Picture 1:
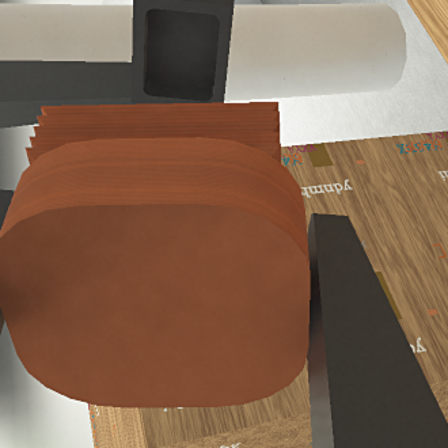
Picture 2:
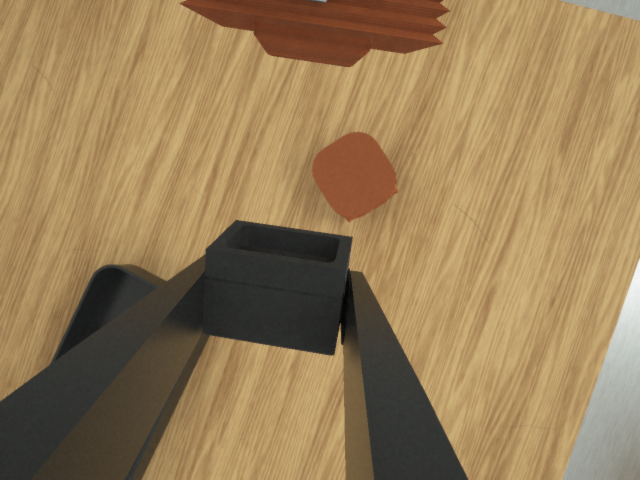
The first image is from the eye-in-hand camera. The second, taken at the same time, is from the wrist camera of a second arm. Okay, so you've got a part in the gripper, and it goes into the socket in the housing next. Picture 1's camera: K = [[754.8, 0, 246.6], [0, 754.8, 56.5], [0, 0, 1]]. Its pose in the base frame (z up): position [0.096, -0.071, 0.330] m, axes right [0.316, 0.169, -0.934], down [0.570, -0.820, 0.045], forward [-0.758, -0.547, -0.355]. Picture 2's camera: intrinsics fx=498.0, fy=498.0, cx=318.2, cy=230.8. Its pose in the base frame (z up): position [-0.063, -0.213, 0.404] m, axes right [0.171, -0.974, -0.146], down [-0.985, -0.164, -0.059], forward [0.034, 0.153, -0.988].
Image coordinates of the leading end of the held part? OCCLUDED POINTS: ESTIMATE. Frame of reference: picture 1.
(173, 179)

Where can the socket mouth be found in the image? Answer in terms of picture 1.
(180, 56)

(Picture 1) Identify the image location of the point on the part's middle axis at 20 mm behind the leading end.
(164, 251)

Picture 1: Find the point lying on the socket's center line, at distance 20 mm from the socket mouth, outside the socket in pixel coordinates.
(171, 101)

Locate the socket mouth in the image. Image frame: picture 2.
(285, 242)

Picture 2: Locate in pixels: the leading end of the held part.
(310, 60)

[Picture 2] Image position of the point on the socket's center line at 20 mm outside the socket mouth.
(292, 168)

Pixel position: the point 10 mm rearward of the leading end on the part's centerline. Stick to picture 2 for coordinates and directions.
(315, 16)

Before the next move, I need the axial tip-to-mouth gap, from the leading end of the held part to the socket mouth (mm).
46.0

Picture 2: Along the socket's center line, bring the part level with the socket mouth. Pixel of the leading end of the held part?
(292, 239)

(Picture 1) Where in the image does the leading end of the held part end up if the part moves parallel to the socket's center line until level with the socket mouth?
(192, 62)

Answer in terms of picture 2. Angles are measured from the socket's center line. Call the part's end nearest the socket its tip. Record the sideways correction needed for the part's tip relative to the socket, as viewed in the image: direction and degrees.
Right, 2°

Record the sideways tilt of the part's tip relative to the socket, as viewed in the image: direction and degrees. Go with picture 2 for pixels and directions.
Left, 2°

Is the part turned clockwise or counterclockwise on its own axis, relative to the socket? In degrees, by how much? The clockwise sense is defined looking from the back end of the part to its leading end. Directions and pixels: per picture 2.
7° counterclockwise

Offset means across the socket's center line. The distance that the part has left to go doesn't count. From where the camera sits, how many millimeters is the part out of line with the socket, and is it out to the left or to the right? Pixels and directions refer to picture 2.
1.8 mm, to the right

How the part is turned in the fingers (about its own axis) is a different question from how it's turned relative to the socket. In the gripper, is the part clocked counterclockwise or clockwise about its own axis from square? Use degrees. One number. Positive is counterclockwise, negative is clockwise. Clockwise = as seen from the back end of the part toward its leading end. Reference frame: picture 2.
7

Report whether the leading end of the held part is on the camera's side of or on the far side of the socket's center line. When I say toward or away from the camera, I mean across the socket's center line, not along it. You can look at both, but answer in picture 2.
far side
